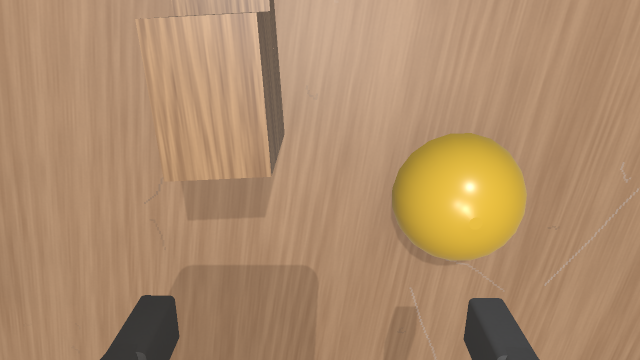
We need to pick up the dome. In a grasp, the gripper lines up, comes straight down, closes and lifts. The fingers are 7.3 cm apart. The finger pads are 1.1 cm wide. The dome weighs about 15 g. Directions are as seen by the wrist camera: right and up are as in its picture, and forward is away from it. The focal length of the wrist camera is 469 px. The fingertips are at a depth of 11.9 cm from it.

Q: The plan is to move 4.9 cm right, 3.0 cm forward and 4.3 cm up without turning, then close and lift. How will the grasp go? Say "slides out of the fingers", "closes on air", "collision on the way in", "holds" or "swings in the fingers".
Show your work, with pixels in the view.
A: Open fingertips: [359, 154] and [589, 156]
Their height above the table: 1.1 cm
Way in: clear.
The fingers overlap it by 0.7 cm from their tips.
They meet a corner or a slope.
That's too steep for friction to hold.
Answer: slides out of the fingers
